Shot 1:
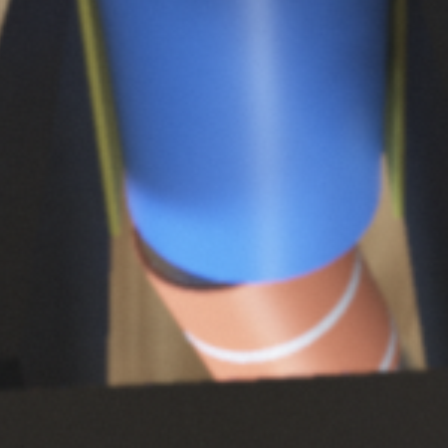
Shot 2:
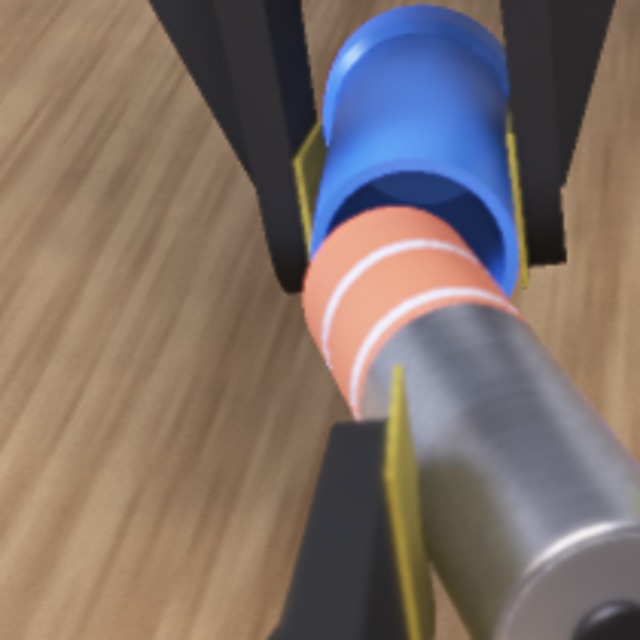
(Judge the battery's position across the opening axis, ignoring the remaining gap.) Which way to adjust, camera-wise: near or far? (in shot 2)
Near.

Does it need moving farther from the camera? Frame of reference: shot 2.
No.

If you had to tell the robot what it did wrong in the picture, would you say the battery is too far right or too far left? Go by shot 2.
I'd say it's too far left.

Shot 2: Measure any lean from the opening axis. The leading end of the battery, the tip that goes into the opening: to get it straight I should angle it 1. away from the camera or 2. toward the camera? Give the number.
2

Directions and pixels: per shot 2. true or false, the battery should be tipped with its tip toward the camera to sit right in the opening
true

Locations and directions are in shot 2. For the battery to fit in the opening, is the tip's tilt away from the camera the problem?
Yes

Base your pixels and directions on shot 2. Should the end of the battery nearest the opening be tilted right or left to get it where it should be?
right

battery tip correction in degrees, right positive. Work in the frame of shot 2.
16.2

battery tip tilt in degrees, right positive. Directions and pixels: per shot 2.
-16.2
